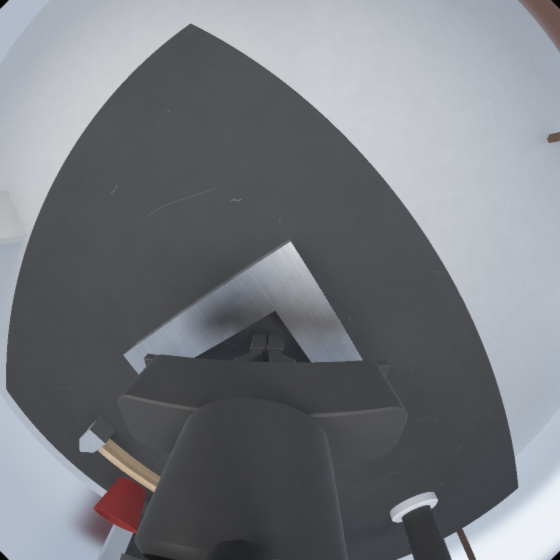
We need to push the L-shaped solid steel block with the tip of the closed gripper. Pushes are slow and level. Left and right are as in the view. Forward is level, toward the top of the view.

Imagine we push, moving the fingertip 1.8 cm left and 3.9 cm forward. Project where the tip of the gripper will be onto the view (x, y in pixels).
(239, 286)

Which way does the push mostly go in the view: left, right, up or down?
up

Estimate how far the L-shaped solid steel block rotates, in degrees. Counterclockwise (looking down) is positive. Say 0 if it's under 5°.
0
